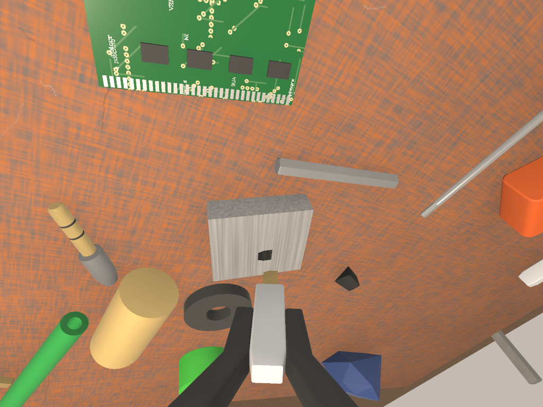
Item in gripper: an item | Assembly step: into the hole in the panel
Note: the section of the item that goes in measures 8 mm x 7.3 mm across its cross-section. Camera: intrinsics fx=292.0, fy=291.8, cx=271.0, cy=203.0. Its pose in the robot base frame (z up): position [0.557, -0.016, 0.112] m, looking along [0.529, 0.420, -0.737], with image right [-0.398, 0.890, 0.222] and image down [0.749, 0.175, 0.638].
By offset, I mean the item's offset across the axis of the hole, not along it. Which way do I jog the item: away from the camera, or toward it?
toward
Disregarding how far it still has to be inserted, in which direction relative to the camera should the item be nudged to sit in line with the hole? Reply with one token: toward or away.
toward
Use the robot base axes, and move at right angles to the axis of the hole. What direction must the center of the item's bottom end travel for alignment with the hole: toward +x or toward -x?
-x
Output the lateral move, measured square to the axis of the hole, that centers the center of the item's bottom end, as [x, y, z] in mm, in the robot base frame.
[-2.3, -1.4, 0.0]
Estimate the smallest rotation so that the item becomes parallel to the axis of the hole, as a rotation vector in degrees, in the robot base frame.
[-20, 11, 0]
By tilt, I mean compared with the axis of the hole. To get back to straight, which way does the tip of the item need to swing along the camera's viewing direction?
Toward the camera
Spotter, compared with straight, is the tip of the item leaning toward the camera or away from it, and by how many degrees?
Away from the camera, 20°
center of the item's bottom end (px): (270, 276)
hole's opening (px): (264, 255)
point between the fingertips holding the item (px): (268, 318)
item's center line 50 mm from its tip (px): (267, 364)
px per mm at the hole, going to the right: 1.9
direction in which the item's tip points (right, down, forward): [0.02, -0.39, 0.92]
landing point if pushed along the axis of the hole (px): (265, 258)
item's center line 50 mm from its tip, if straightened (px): (298, 383)
